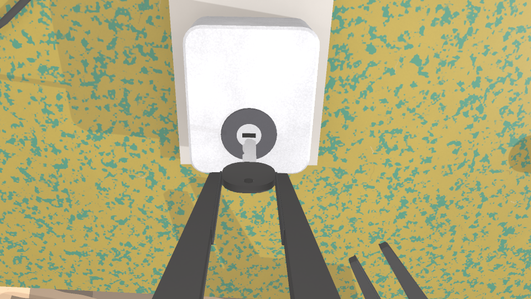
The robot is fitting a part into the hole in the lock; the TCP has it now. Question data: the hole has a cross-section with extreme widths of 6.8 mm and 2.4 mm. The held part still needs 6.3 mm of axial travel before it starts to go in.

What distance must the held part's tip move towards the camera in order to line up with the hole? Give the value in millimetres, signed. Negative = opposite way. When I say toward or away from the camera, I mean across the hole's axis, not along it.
0
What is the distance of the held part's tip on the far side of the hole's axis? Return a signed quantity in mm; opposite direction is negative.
0
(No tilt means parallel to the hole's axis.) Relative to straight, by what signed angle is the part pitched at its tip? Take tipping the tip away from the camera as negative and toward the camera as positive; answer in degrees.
-2°
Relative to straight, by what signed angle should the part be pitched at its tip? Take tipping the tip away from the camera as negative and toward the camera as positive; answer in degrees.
+2°
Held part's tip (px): (249, 140)
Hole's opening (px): (249, 135)
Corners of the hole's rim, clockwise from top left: (242, 133), (255, 133), (255, 137), (242, 137)
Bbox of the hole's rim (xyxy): [242, 133, 255, 137]
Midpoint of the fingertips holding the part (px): (248, 178)
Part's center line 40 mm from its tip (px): (248, 178)
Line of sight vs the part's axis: 22°
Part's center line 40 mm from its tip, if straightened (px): (249, 182)
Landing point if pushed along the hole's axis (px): (249, 135)
